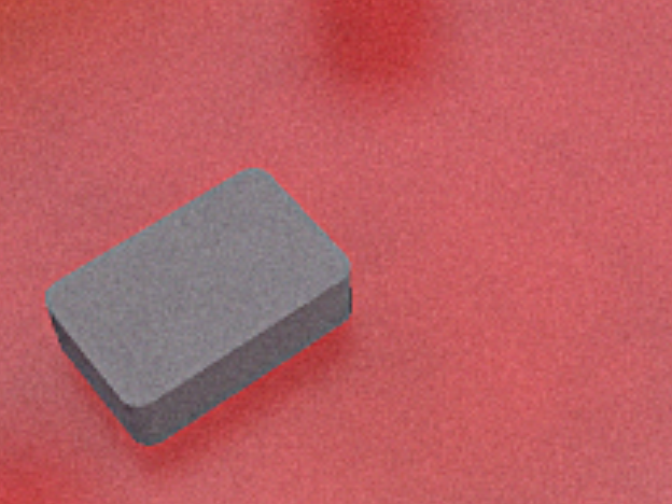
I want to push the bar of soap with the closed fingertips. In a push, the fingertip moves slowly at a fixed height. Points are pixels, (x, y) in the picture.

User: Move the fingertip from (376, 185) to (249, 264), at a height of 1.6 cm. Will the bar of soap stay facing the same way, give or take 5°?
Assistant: Yes

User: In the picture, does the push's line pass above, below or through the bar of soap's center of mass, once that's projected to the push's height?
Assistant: Through it

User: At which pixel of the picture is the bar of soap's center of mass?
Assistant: (202, 303)

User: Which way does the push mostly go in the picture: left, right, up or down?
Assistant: left
